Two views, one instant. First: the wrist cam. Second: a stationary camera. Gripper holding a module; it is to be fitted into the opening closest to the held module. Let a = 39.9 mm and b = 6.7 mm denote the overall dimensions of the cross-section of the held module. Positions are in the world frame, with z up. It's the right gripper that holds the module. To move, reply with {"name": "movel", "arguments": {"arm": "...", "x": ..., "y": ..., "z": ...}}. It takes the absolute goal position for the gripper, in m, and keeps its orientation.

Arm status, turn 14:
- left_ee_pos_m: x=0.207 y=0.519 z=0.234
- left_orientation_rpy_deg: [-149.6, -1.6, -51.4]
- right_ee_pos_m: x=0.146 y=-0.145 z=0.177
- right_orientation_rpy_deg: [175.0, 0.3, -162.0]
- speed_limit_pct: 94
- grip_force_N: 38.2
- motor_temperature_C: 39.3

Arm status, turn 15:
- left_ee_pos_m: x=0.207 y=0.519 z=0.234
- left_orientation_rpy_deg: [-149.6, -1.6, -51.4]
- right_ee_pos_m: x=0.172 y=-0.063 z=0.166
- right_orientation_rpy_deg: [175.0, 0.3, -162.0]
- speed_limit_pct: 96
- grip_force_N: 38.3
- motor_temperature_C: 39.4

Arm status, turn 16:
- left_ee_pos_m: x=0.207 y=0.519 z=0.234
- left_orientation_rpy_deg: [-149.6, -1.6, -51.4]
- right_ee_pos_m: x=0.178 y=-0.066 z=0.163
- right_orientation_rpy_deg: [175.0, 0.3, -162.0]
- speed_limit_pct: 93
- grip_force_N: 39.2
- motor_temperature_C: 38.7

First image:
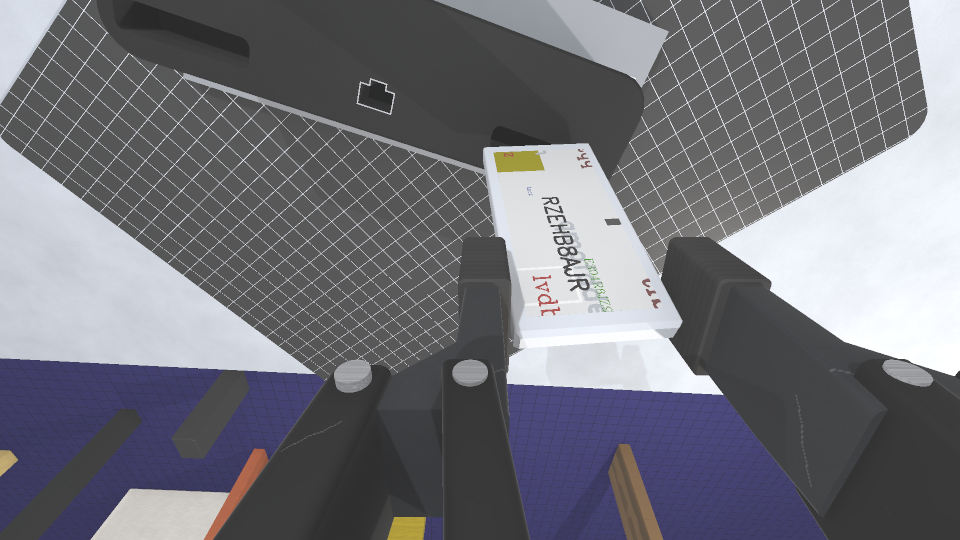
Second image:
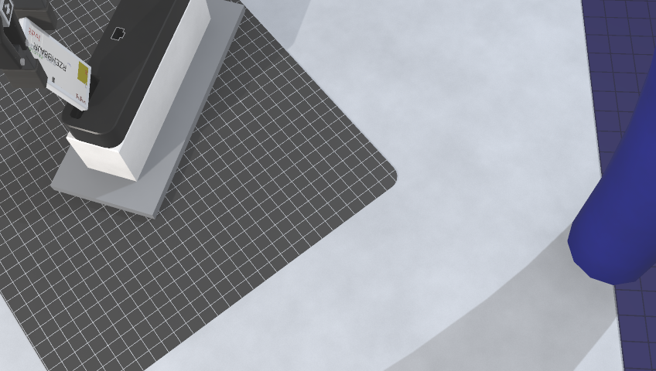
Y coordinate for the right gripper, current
-0.066
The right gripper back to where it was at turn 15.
{"name": "movel", "arguments": {"arm": "right", "x": 0.172, "y": -0.063, "z": 0.166}}
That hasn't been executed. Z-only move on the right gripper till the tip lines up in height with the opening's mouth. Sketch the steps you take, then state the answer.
Now at x=0.178 y=-0.066 z=0.163
Move by x=0.000 y=0.000 z=-0.005
x: 0.178 + 0.000 = 0.178
y: -0.066 + 0.000 = -0.066
z: 0.163 - 0.005 = 0.158
Final answer: {"name": "movel", "arguments": {"arm": "right", "x": 0.178, "y": -0.066, "z": 0.158}}
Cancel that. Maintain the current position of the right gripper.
{"name": "movel", "arguments": {"arm": "right", "x": 0.178, "y": -0.066, "z": 0.163}}
